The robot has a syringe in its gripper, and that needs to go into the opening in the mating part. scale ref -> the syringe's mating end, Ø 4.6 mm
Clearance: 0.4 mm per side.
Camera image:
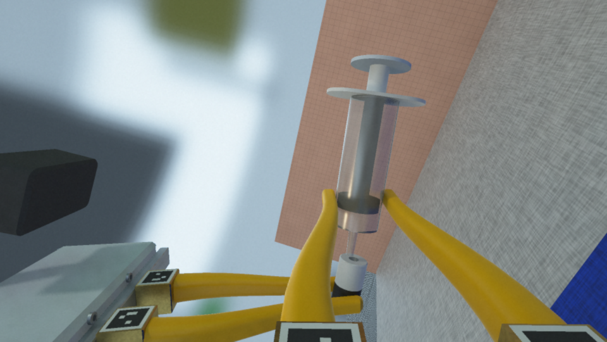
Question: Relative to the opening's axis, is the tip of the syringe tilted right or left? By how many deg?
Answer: right, 3°
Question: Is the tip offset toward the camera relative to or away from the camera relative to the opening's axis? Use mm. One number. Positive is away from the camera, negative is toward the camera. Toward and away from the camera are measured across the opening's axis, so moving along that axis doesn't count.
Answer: -1.4
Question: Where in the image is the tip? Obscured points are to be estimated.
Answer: [349, 254]
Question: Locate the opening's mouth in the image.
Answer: [353, 259]
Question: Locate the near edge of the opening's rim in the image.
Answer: [353, 260]
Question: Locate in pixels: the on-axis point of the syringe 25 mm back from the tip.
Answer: [357, 207]
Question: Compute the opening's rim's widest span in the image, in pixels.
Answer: 11 px
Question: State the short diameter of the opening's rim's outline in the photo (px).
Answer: 4 px
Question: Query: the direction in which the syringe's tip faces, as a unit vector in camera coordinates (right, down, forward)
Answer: [-0.13, 0.98, 0.13]
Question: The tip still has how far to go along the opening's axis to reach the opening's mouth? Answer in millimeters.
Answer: 2.2 mm
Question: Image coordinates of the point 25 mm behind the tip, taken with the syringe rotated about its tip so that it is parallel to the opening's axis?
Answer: [359, 207]
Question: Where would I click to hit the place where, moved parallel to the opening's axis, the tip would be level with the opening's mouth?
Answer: [348, 258]
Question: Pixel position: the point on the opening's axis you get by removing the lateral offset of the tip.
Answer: [354, 254]
